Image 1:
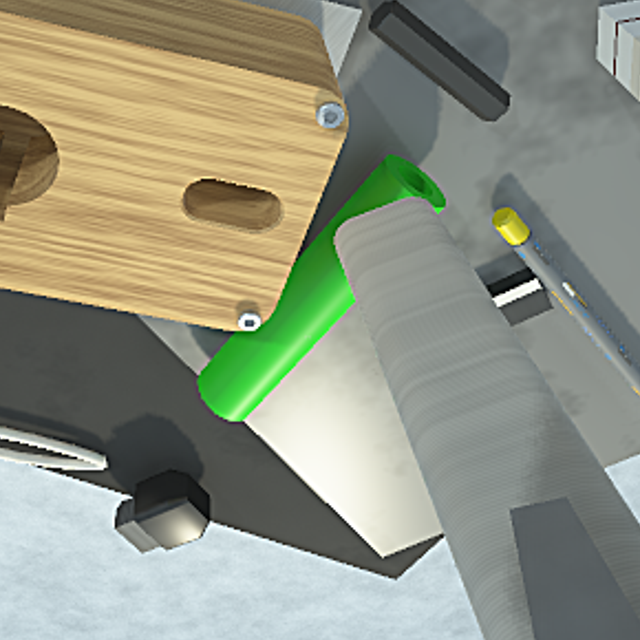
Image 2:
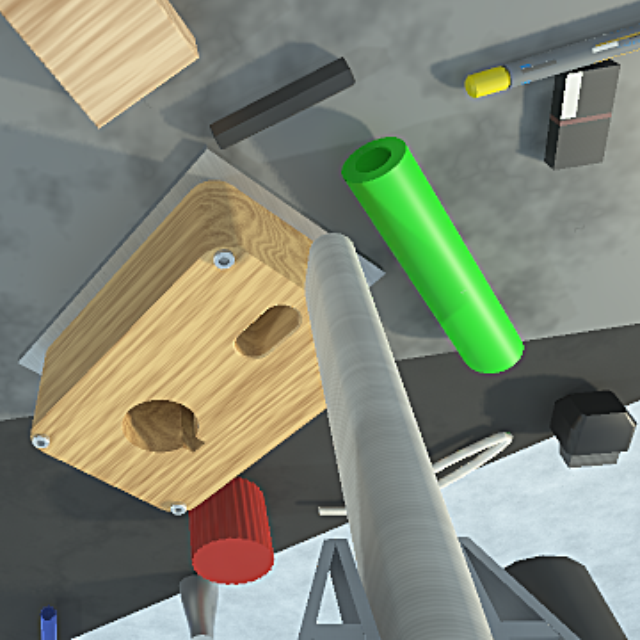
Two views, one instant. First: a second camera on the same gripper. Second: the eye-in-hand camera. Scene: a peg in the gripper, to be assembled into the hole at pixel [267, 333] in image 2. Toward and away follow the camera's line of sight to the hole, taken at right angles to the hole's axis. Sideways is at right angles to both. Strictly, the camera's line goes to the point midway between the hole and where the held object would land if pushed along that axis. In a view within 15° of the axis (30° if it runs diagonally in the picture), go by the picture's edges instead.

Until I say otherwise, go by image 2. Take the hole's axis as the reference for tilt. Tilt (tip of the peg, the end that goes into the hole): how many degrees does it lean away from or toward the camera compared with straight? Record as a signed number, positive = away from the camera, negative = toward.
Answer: 7°
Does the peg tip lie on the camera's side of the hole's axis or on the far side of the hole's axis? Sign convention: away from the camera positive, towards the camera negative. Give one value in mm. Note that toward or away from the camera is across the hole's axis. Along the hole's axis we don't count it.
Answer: -25.7
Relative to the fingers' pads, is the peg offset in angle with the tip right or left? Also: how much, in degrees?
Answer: Right, 8°
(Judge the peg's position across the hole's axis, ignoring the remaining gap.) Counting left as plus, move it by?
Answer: 21.9 mm
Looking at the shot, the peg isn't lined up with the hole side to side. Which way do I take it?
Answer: Left
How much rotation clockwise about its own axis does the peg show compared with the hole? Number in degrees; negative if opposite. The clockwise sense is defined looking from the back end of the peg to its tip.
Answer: -37
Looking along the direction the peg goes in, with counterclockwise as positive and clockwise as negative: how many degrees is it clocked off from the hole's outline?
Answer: 37°
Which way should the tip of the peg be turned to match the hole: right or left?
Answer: Left
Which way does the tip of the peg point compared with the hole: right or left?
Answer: Right
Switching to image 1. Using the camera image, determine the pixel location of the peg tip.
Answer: [384, 229]
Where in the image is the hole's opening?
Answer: [232, 206]
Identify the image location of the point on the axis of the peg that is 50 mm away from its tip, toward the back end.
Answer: [460, 378]
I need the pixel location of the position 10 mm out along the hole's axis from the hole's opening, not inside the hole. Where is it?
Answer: [234, 232]
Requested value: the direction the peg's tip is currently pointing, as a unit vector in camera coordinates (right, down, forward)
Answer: [-0.06, -0.39, 0.92]
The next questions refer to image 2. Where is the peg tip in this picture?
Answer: [328, 271]
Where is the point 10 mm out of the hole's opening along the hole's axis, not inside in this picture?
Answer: [272, 355]
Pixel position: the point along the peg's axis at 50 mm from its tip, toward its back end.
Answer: [362, 398]
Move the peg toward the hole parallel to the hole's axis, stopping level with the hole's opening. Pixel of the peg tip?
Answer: [320, 249]
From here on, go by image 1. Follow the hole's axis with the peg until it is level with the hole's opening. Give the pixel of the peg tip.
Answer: [376, 202]
